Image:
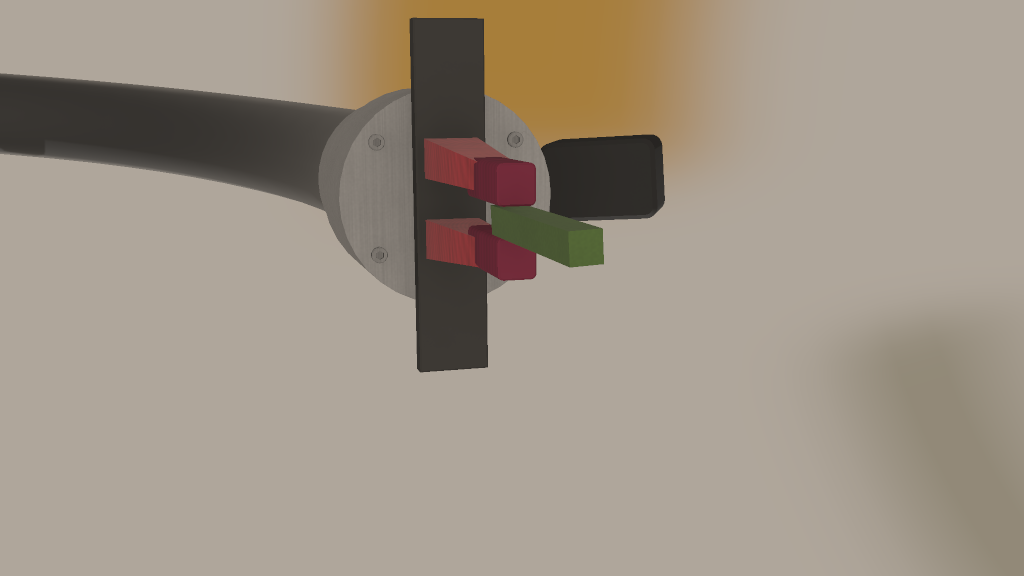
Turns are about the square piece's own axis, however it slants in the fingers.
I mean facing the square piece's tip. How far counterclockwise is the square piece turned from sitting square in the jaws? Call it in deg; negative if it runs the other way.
3
